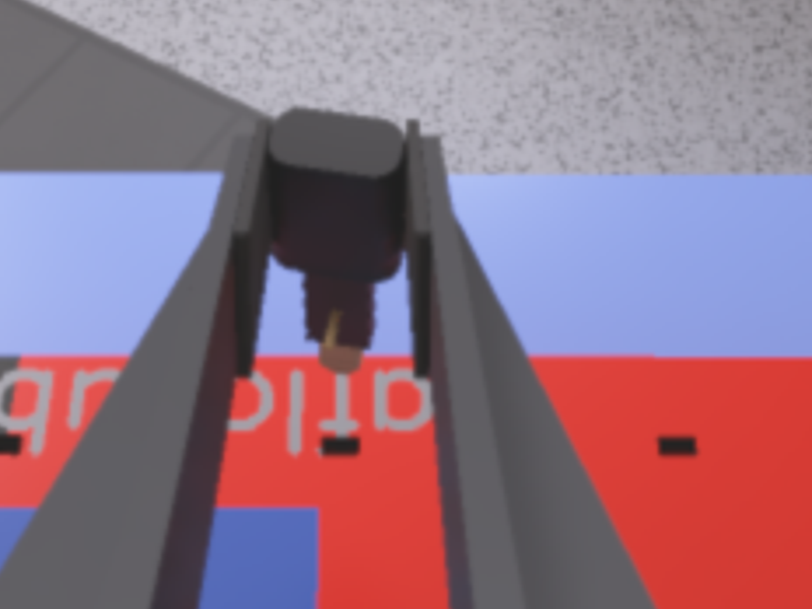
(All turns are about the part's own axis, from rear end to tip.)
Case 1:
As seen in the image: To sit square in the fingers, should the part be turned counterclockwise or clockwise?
counterclockwise
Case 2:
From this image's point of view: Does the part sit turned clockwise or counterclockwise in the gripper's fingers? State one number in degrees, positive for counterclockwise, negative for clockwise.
-10
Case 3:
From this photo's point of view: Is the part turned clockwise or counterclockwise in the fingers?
clockwise
